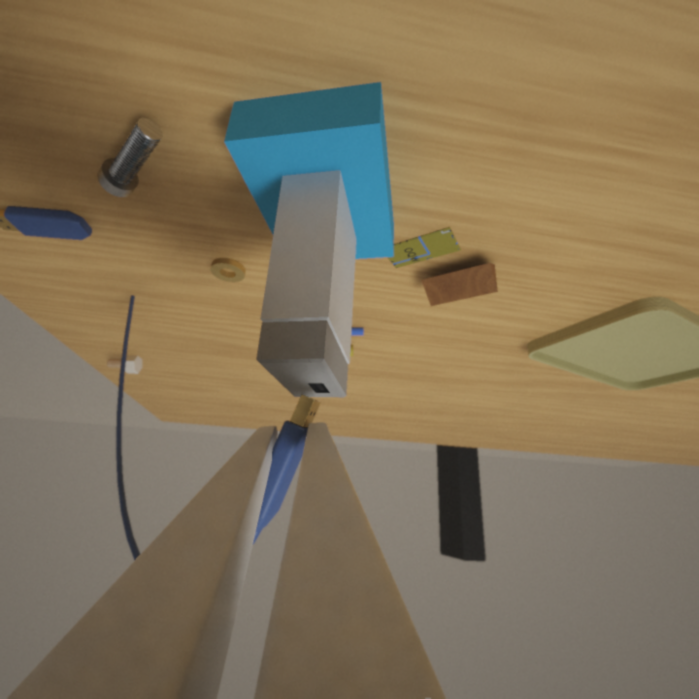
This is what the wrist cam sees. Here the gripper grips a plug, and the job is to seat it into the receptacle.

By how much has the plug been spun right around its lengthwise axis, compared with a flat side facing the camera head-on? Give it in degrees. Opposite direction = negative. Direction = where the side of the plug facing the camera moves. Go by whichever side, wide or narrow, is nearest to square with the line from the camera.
-13
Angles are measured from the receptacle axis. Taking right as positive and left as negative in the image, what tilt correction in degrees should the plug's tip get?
-19°
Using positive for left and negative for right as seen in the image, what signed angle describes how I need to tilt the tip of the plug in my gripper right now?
19°
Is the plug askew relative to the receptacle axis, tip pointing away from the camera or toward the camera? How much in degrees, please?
Toward, 16 degrees
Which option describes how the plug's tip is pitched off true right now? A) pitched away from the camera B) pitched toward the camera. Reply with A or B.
B
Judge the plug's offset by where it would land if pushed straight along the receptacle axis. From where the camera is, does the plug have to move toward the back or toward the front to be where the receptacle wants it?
back
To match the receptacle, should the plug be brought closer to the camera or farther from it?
Farther
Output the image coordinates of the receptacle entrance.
(319, 388)
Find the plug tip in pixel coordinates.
(311, 398)
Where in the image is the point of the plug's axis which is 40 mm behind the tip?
(266, 501)
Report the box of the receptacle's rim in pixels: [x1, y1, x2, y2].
[307, 383, 330, 393]
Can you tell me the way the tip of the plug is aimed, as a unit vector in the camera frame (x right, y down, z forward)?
[0.39, -0.91, 0.14]
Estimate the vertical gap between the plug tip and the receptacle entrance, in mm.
4.7 mm
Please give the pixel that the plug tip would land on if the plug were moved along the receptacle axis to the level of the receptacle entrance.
(312, 386)
